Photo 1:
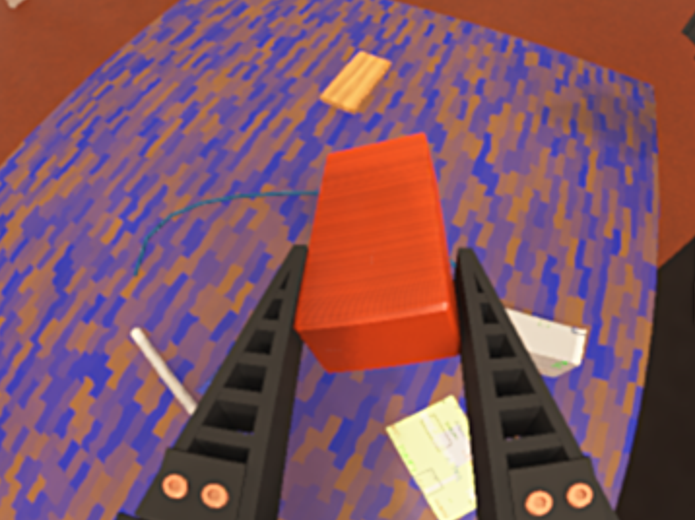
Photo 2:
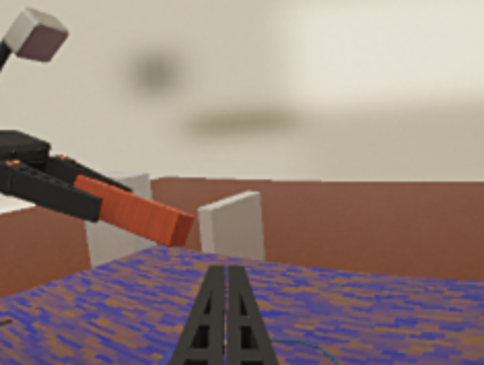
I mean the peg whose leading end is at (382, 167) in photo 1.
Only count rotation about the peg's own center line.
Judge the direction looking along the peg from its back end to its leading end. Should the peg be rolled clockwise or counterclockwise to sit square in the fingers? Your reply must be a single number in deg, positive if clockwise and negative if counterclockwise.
15

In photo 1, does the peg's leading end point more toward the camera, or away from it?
away

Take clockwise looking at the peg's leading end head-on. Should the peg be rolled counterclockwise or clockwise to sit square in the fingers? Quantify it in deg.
counterclockwise, 15°
